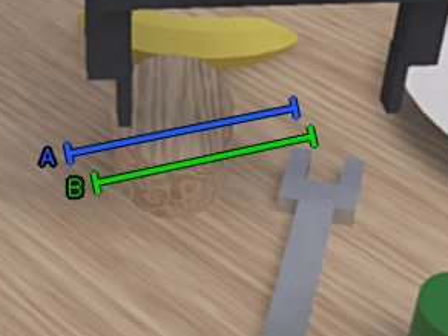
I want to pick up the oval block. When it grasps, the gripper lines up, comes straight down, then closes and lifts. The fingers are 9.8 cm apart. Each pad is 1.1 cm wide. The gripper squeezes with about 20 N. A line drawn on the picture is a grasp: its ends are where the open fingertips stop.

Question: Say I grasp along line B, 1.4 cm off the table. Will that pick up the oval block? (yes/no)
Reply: yes
